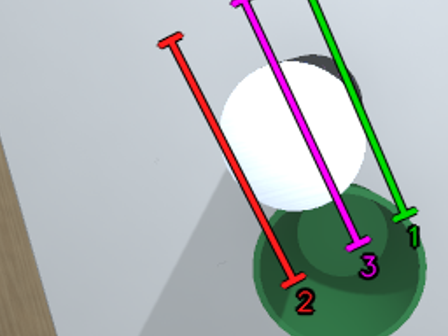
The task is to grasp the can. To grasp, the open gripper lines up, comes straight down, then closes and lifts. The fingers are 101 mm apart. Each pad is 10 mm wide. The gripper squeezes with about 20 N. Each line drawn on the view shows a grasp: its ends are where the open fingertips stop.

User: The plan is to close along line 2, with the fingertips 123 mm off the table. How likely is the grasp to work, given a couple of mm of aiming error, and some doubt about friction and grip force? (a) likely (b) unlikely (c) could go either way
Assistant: b
